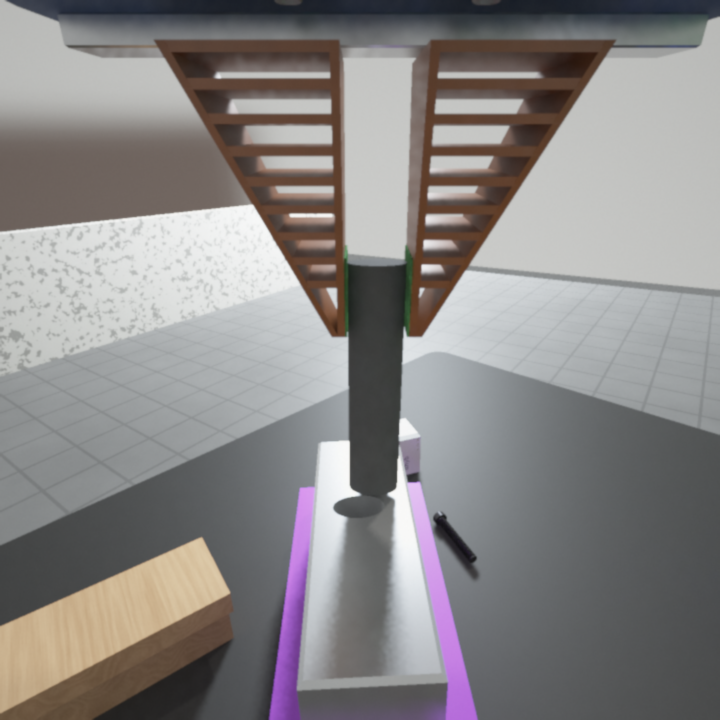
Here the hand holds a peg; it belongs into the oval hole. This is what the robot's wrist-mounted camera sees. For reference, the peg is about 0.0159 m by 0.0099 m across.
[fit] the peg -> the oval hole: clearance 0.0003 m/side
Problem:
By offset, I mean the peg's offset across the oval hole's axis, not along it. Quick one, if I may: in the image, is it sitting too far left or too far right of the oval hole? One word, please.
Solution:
right
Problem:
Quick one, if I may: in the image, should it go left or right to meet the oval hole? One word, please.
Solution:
left
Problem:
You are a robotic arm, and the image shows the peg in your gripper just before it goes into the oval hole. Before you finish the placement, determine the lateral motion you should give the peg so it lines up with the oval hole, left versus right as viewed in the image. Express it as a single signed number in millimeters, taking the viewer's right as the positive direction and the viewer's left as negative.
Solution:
-5.0 mm
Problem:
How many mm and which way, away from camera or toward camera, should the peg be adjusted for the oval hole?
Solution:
6.8 mm toward the camera.
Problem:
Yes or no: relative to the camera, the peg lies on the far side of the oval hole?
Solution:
Yes
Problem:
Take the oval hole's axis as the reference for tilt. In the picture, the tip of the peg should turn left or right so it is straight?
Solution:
right
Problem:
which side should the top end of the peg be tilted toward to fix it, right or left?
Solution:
left
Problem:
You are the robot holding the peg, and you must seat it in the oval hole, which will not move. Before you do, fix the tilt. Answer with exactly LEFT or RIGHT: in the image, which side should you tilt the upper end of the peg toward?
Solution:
LEFT
